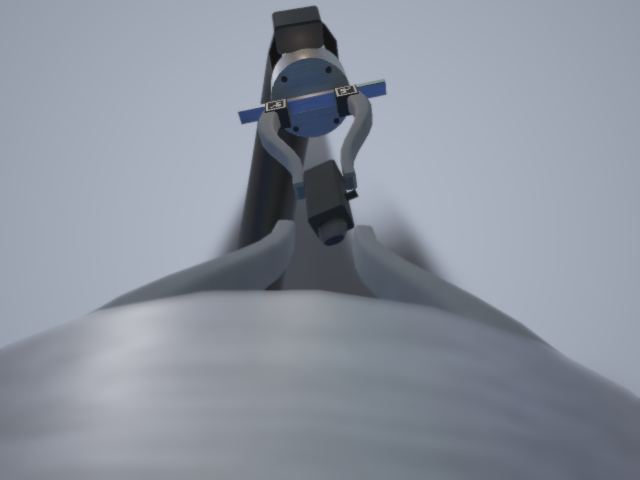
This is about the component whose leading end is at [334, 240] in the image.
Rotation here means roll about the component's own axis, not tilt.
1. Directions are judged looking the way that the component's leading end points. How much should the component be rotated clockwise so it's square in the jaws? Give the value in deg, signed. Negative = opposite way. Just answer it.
-15
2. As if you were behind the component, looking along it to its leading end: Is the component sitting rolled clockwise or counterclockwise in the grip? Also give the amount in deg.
Clockwise, 15°
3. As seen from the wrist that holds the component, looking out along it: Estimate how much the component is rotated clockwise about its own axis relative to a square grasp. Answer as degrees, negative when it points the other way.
+15
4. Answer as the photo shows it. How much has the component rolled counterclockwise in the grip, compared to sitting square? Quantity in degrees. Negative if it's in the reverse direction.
+15
